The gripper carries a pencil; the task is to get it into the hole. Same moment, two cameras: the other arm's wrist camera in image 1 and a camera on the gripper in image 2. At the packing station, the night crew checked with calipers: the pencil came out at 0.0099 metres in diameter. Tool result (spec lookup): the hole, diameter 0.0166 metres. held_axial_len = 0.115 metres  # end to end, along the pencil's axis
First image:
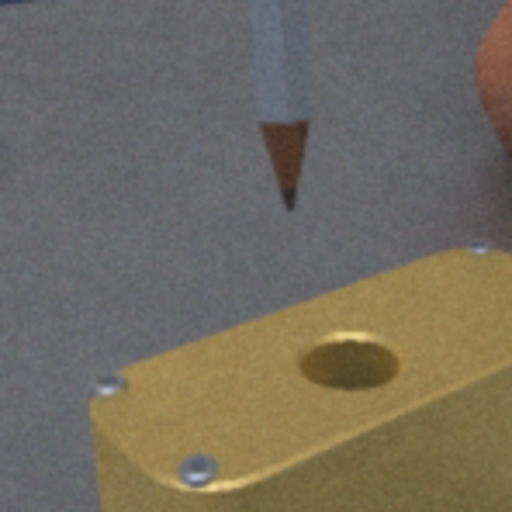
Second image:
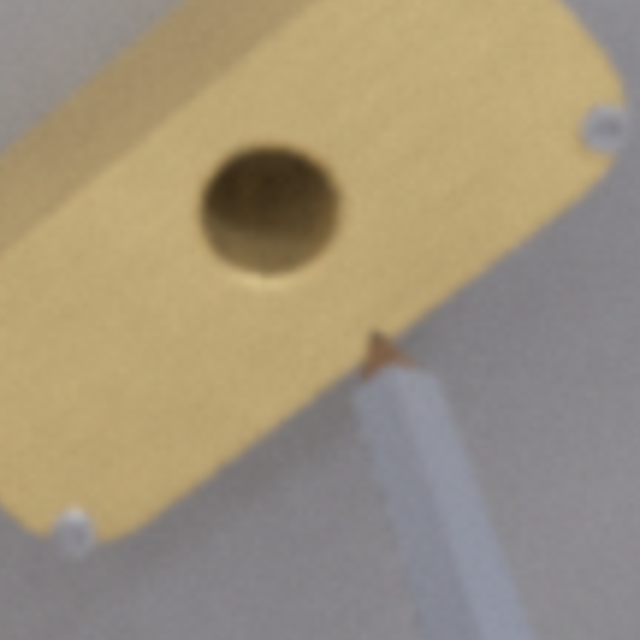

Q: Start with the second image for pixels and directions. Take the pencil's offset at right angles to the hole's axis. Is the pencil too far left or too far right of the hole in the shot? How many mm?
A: Right, 8 mm

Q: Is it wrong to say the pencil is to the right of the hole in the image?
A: No

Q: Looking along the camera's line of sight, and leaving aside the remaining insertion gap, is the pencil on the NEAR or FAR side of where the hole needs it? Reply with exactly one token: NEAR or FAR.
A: FAR

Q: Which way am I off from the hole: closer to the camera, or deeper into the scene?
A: Deeper into the scene.

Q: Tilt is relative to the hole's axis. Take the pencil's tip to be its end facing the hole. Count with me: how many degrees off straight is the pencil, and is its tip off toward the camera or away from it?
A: 8 degrees, toward the camera.
